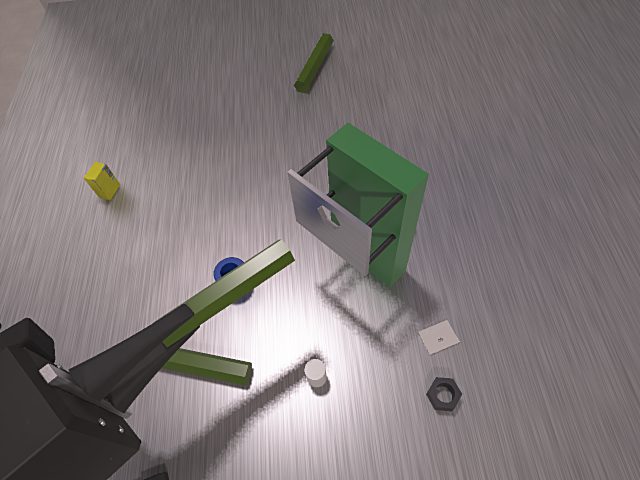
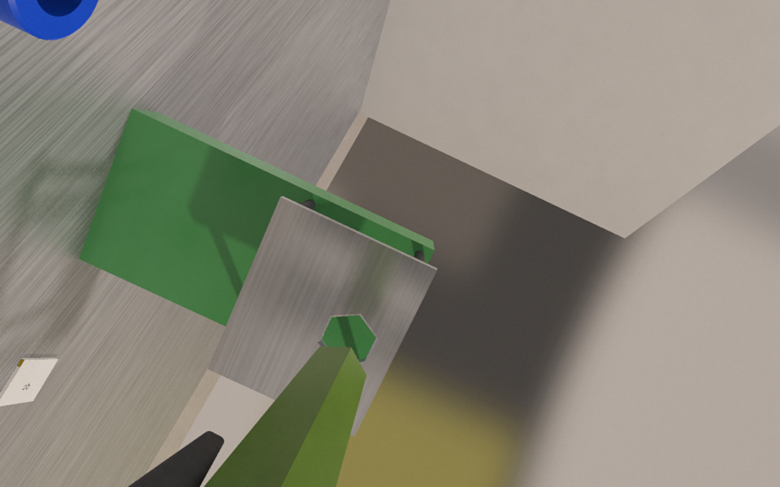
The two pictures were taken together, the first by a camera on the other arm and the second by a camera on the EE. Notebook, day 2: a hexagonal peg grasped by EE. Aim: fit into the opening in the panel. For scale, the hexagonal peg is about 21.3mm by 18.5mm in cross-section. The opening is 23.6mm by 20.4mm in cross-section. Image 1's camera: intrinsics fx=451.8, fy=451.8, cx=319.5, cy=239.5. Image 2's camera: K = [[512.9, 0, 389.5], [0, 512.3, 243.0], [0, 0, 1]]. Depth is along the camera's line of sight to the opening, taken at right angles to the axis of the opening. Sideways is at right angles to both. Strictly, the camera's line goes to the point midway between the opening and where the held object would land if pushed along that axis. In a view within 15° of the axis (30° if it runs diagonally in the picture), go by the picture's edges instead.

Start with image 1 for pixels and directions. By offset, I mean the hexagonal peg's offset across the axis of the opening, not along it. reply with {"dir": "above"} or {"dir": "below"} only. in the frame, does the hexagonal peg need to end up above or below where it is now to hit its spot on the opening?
{"dir": "below"}
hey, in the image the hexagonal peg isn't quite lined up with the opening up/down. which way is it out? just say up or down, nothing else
up
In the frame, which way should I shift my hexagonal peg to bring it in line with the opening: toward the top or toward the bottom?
bottom
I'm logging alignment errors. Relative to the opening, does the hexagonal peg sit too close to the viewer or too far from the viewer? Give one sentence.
It sits too far from the viewer.
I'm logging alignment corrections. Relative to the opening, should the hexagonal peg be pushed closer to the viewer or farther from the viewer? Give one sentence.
It should be pushed closer to the viewer.
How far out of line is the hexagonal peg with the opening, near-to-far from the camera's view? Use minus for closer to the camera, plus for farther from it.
+1.9 mm
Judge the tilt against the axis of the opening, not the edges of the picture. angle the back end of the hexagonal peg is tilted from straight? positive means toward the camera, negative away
-7.0°
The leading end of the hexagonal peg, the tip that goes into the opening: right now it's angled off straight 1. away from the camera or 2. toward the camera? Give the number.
2
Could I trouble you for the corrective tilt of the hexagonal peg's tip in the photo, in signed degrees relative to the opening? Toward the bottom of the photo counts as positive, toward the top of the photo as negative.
-8.2°
